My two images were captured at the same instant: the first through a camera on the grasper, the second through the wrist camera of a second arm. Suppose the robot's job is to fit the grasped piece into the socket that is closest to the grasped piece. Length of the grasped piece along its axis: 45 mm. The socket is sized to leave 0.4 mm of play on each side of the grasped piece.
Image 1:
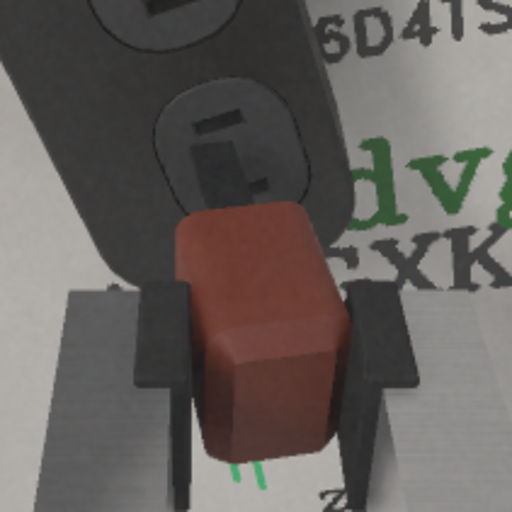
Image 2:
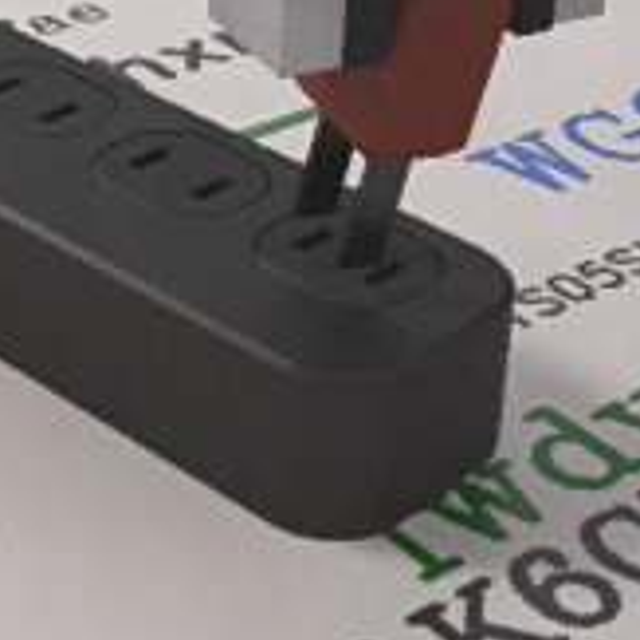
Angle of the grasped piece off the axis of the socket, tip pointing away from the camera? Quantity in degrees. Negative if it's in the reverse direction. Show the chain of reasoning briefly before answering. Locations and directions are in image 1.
Tip at (209, 180)
30 mm back along its center line: (254, 321)
If it were straight, that would be at (211, 307)
The difference has a component of 18.4 px farther from the camera
At about 6.04 px/mm, that's 18.4 / 6.04 = 3.0 mm
Its back end leans asin(3.0 / 30) = 6° that way, so its tip points closer to the camera
Answer: -6
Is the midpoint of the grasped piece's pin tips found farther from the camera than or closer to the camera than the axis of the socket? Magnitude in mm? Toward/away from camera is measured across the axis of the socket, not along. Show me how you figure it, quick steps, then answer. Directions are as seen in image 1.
Image 1: tip at (209, 180), socket at (232, 158)
Image 2: tip at (333, 240), socket at (349, 255)
Let g be the gap along the axis, d the offset away from image 1's camera, and s the offset to the right in image 1
s ≈ -3.5 mm
In image 1 it looks 3.0 mm out along the axis: 0.52 g + 0.85 d + 0.02 s = 3.0
In image 2 it looks 1.9 mm out along the axis: 0.86 g - 0.42 d + 0.28 s = 1.9
Solving: g = 3.9 mm, d = 1.2 mm
Answer: Farther, 1.2 mm
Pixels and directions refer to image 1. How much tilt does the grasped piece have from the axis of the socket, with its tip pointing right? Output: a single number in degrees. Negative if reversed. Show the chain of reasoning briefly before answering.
Tip at (209, 180)
30 mm back along its center line: (254, 321)
If it were straight, that would be at (211, 307)
The difference has a component of 42.4 px right
At about 7.85 px/mm, that's 42.4 / 7.85 = 5.4 mm
Its back end leans asin(5.4 / 30) = 10° that way, so its tip points left
Answer: -10
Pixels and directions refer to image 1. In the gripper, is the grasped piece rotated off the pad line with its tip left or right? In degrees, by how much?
Left, 11°
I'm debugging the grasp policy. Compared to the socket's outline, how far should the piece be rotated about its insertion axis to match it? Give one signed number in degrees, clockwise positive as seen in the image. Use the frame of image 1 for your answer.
-19°
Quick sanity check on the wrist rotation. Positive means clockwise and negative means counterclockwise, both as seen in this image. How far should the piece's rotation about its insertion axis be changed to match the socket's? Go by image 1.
-19°
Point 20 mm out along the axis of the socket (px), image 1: (236, 235)
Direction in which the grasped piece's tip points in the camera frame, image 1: [-0.18, -0.67, 0.72]
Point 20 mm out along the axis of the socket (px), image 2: (358, 126)
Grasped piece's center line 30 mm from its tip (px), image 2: (393, 46)
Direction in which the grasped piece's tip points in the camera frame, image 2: [-0.25, 0.85, 0.46]
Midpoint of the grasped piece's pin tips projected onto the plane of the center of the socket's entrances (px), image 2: (332, 265)
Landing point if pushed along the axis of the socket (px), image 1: (209, 166)
